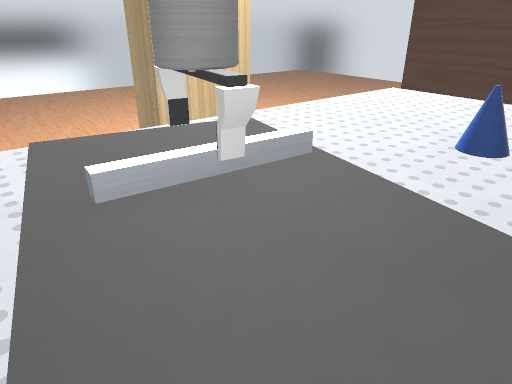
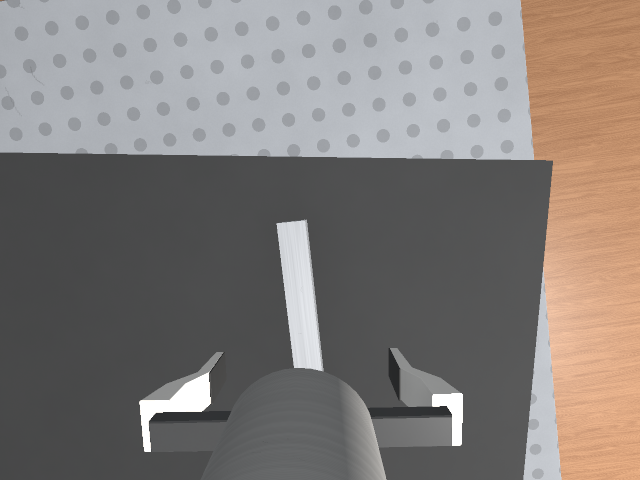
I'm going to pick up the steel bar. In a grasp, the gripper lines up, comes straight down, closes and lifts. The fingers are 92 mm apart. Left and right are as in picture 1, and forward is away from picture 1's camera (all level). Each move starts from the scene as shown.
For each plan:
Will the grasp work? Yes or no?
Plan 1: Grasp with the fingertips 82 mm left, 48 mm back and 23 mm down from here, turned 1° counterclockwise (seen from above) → No
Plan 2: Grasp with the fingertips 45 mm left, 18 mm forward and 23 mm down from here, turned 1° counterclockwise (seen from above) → No
